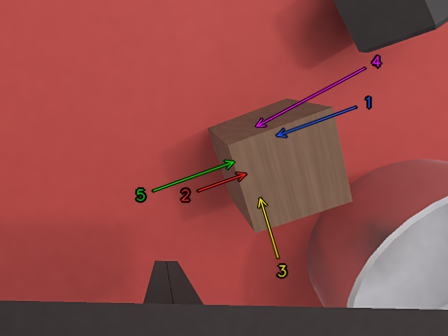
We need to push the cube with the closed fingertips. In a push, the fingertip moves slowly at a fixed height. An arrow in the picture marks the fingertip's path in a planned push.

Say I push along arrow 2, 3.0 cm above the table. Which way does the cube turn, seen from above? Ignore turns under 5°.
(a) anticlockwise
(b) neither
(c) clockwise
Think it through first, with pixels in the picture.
The push goes from (198, 190) to (245, 174).
In the picture, it goes mostly right.
The center of mass is at (272, 160). Projected to the push's height, it's at (276, 163).
The push's line passes through the center of mass.
Pushing right, through the center of mass, slides it with almost no turn.
Answer: b
